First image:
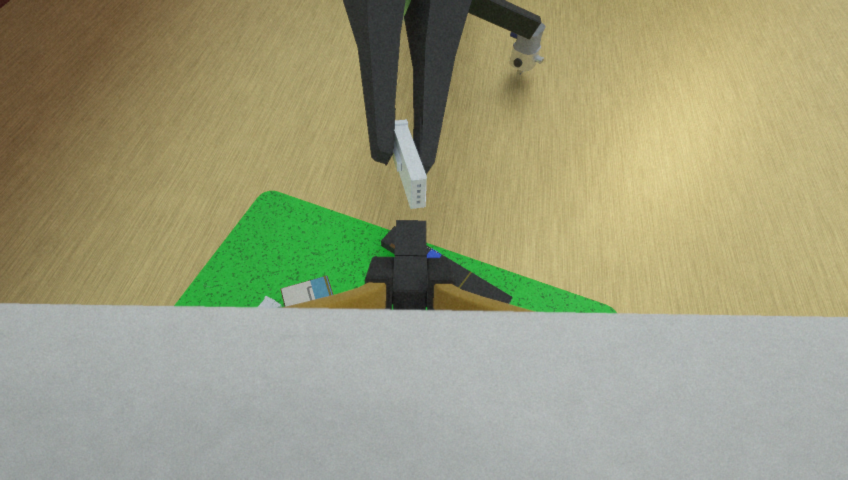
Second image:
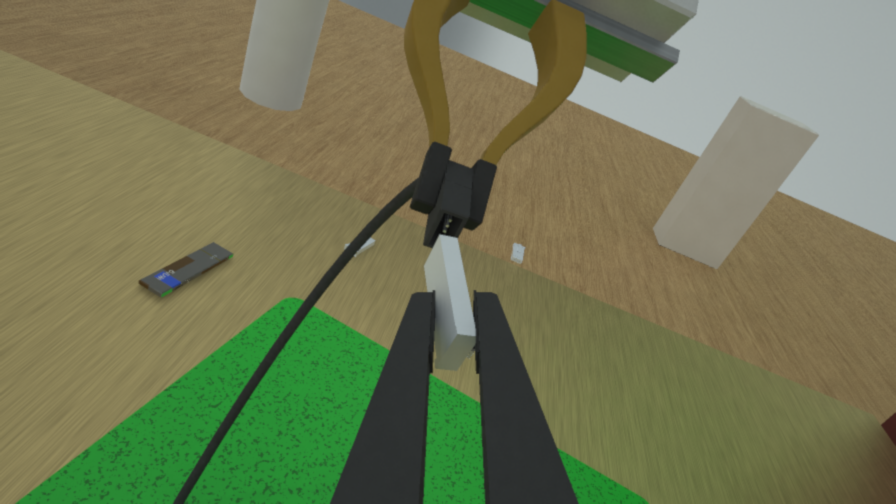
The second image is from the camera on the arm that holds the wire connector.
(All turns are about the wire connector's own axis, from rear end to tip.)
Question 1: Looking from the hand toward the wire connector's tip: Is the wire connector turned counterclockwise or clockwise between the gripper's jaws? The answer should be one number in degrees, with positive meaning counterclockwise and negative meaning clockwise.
-21.8
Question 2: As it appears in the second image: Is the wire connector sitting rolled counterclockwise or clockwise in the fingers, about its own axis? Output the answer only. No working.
Clockwise
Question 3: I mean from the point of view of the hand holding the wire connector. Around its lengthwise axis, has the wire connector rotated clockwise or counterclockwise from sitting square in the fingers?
Clockwise
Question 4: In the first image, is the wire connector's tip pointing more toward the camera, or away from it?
Toward
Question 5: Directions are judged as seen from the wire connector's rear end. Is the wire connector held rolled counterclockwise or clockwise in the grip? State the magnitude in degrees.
Clockwise, 21.8 degrees
